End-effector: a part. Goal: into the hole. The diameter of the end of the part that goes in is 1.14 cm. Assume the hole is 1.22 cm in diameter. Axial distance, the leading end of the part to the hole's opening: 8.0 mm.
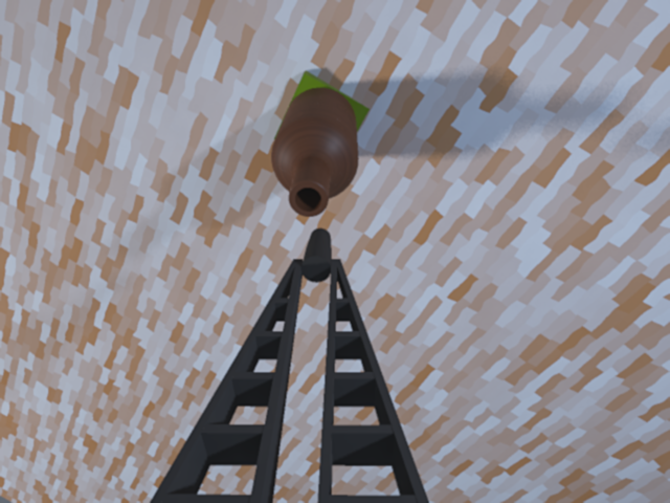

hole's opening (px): (308, 199)
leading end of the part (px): (320, 237)
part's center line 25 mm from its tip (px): (316, 263)
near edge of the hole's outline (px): (309, 187)
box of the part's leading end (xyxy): [310, 228, 330, 246]
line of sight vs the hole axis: 26°
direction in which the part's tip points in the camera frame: [0.02, -0.45, 0.89]
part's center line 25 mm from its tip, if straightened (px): (317, 268)
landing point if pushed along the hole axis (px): (321, 228)
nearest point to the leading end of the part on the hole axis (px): (307, 207)
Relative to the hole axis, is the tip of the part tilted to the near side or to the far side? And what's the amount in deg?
far side, 5°
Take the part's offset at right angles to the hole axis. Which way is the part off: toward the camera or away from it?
Away from the camera, 14.3 mm.
